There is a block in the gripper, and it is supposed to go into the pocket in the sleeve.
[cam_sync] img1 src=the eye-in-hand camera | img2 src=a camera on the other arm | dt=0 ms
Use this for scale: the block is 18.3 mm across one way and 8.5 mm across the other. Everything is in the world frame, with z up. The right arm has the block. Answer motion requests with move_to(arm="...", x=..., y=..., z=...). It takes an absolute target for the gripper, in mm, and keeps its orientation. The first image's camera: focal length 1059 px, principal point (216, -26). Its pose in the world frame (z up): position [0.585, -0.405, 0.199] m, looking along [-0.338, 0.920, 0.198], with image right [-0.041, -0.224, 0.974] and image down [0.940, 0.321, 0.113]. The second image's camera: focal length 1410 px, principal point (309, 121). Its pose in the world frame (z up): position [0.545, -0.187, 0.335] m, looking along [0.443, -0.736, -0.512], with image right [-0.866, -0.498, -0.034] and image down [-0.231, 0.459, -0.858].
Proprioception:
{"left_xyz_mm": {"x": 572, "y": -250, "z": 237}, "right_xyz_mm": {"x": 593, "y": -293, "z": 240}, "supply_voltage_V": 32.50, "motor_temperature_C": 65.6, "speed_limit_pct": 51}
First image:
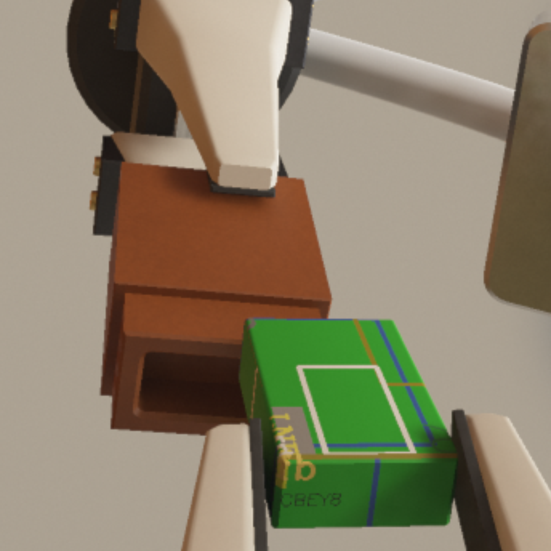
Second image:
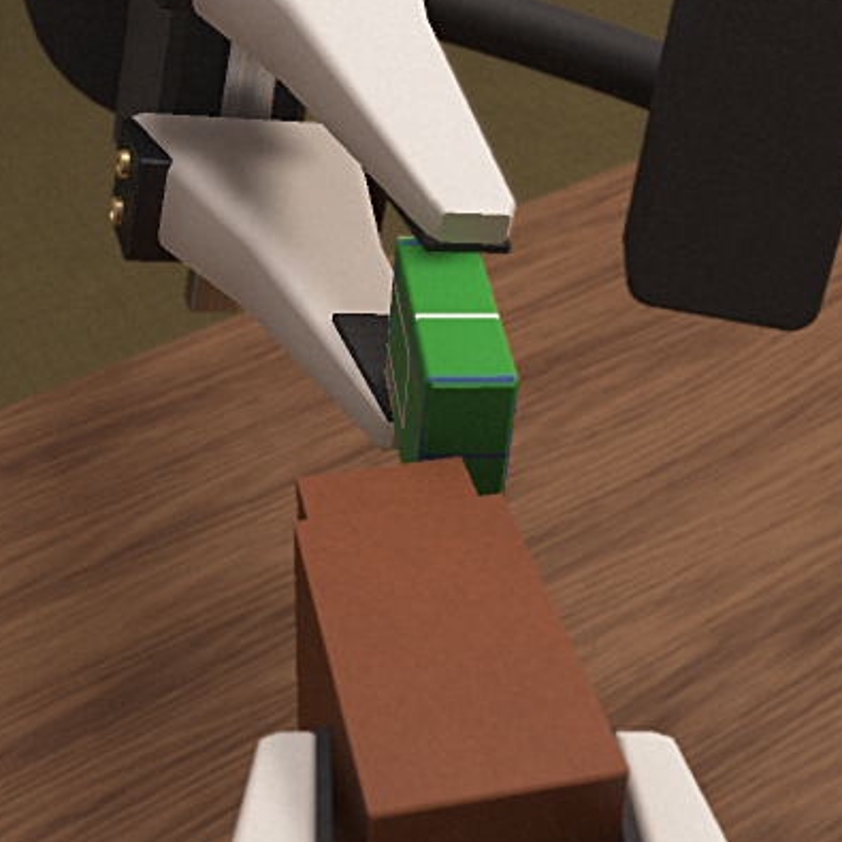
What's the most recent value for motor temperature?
65.6 C
